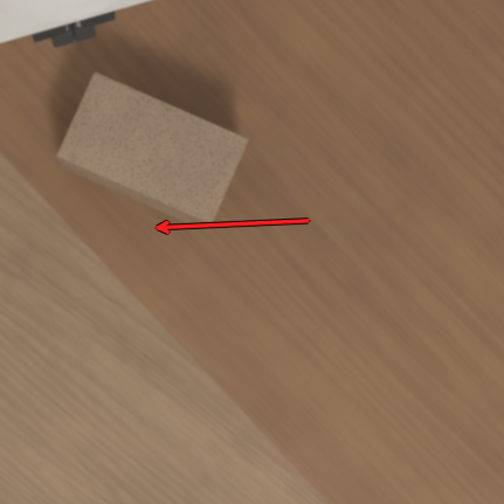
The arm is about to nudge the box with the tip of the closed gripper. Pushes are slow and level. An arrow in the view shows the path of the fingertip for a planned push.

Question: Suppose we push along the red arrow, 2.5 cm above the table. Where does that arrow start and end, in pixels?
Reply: From [307, 220] to [158, 227]

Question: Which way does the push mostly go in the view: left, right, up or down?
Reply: left

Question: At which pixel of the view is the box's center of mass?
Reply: [151, 154]

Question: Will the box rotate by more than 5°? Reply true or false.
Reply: true
